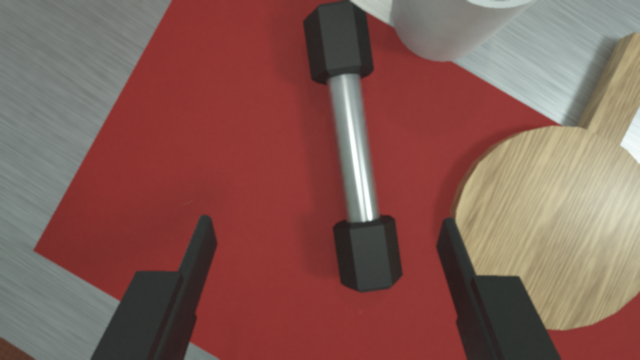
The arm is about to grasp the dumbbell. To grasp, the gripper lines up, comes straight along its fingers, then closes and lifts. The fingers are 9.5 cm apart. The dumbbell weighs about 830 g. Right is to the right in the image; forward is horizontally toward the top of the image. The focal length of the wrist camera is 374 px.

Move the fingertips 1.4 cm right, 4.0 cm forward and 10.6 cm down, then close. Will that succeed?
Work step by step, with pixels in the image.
Open fingertips: (280, 149) and (414, 150)
Their height above the table: 2.0 cm
Way in: clear.
The fingers overlap it by 2.0 cm from their tips.
Width at the pads: 2.4 cm
Once gripped, the pads press on it about 10° from head-on.
Weight: about 830 g
Center of mass: (353, 149)
The pads can hold that.
Answer: Yes.

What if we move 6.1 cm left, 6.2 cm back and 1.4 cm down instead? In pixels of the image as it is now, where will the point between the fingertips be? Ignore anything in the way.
(196, 356)

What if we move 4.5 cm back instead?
(326, 333)
